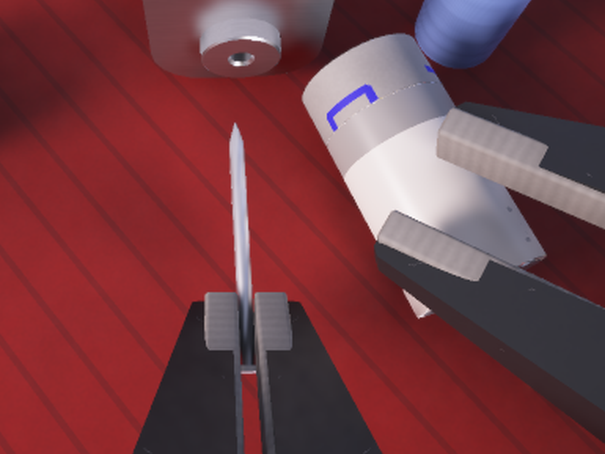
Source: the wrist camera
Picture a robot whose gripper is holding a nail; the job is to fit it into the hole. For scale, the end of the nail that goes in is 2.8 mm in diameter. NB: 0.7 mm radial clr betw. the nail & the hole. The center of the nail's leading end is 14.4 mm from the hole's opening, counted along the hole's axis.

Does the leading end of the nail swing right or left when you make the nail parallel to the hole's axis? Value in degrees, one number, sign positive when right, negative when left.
0

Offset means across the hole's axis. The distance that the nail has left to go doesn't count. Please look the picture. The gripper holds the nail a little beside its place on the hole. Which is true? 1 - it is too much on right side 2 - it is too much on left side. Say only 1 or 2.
2

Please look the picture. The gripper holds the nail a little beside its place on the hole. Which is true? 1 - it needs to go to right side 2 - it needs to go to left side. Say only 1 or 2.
1

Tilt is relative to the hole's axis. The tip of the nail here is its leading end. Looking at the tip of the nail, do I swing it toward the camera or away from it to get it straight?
Away

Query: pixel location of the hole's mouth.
[241, 59]

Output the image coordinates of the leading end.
[235, 123]

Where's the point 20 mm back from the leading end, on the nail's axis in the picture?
[240, 222]

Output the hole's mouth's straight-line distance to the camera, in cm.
15.2 cm

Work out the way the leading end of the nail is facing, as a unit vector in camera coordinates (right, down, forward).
[-0.04, -0.94, 0.33]

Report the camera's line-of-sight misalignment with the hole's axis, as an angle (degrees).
60

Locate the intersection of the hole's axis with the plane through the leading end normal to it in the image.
[245, 123]

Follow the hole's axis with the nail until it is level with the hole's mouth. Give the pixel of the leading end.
[231, 59]

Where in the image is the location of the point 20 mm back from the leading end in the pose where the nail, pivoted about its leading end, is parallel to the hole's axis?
[240, 221]

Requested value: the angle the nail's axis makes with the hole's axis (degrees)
2
